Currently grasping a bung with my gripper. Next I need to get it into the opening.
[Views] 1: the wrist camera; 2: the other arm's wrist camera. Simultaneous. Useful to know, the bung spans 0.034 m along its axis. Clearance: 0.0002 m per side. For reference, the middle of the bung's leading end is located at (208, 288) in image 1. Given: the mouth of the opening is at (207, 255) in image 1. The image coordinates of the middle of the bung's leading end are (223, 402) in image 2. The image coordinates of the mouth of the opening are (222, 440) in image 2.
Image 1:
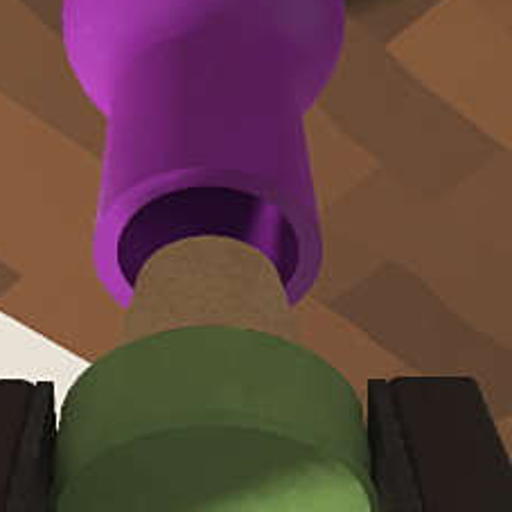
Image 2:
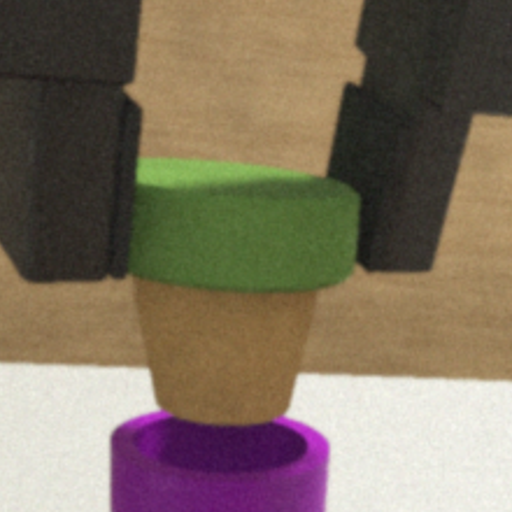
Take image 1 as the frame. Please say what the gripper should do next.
It's lined up and straight, so push it straight in.
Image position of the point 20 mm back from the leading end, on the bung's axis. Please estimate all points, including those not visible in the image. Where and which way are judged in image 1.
(210, 415)
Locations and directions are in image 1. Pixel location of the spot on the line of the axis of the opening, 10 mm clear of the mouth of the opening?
(208, 309)
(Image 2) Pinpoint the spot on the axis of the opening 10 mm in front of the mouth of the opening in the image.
(224, 379)
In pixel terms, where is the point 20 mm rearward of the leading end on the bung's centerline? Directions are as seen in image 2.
(227, 272)
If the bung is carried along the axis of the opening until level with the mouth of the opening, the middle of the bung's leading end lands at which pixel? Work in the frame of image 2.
(222, 440)
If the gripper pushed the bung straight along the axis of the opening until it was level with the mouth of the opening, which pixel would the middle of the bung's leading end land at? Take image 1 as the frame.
(207, 255)
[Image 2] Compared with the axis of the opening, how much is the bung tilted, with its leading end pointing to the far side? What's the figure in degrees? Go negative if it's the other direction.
0.1
